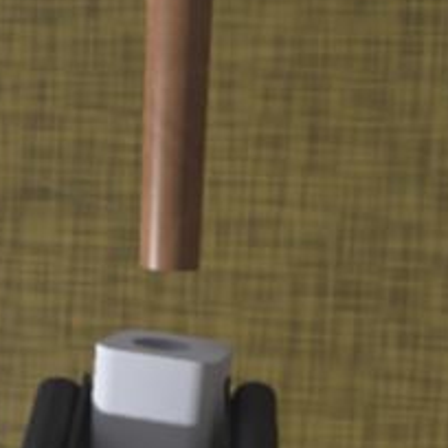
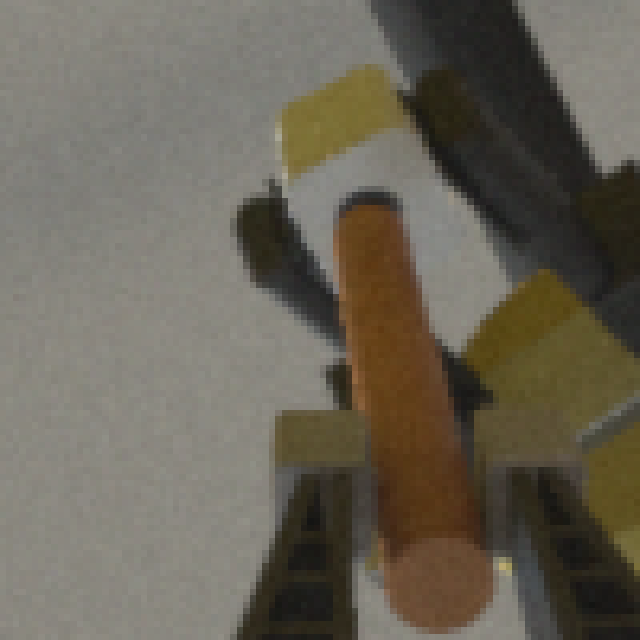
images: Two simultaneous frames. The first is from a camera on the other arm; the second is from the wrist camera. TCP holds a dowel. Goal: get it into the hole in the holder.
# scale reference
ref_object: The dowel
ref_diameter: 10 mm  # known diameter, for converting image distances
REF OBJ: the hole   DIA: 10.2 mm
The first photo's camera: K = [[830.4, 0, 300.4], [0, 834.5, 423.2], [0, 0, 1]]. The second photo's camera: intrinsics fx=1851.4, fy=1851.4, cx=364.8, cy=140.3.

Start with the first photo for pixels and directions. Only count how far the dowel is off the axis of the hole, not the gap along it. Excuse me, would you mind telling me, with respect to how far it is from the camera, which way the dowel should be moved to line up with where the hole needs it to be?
Nearer the camera

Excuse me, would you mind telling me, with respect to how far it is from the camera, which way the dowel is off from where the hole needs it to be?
Too far from the camera

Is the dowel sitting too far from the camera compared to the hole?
Yes

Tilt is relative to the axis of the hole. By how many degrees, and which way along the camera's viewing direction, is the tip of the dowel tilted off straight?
2° away from the camera

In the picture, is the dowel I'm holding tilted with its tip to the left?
No
